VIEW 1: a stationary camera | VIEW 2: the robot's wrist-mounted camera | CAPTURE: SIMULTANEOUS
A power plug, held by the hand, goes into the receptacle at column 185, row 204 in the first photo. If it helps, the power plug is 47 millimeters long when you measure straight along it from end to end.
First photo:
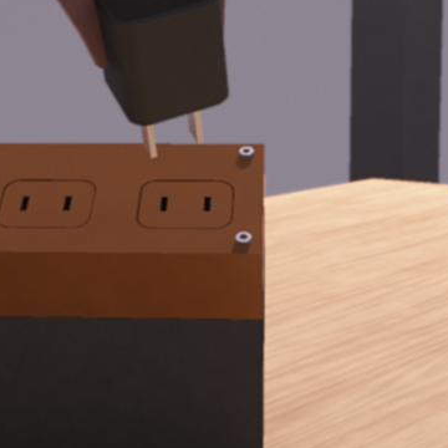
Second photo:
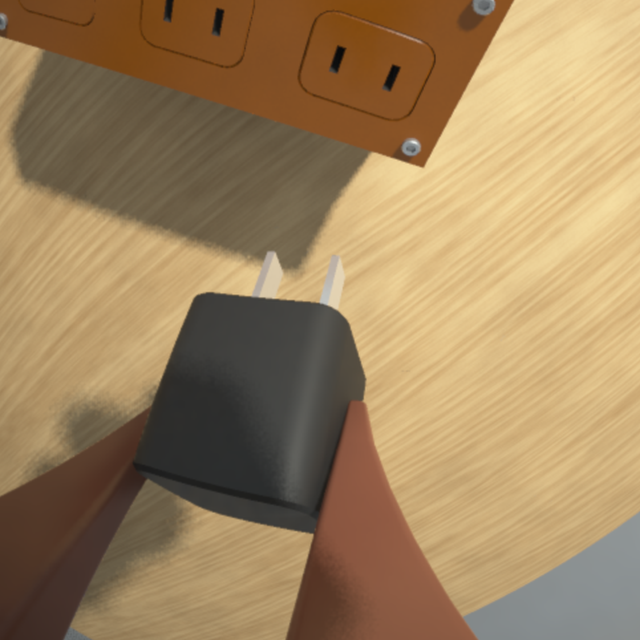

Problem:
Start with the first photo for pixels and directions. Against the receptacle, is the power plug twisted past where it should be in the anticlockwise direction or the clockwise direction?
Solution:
anticlockwise

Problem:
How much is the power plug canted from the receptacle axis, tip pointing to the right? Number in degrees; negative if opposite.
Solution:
3.3

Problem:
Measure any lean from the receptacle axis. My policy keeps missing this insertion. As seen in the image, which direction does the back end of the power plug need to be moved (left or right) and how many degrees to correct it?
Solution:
Right, 3.3 degrees

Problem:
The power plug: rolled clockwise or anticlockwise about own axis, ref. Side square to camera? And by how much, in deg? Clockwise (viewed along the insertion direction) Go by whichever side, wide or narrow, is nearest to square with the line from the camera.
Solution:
Anticlockwise, 15.3°

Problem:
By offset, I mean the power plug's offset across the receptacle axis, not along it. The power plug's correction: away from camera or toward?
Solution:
Away from the camera.

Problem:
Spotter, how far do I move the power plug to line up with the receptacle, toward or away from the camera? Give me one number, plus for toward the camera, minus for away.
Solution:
-21.7 mm

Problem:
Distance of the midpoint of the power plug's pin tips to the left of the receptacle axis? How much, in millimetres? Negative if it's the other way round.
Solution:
2.3

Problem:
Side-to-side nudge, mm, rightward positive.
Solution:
2.3 mm

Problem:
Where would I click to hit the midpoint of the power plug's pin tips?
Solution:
(173, 144)

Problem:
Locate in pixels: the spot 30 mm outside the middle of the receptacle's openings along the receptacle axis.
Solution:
(180, 120)

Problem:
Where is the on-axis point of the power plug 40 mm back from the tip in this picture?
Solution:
(155, 10)

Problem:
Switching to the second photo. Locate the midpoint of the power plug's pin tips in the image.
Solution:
(306, 263)

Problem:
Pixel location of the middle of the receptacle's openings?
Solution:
(364, 68)

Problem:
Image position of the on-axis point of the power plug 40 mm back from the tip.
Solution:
(252, 468)

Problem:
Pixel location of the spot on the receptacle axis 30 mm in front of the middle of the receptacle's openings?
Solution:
(342, 152)

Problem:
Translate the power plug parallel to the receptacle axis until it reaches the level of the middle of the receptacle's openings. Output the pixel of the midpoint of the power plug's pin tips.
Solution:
(336, 142)

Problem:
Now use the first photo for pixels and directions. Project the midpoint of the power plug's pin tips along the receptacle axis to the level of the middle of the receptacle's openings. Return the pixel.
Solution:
(180, 254)

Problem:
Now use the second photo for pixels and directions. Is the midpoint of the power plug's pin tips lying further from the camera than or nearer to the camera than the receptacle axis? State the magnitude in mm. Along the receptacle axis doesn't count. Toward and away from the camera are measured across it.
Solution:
Further, 21.8 mm

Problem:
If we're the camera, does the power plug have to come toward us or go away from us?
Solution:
toward us
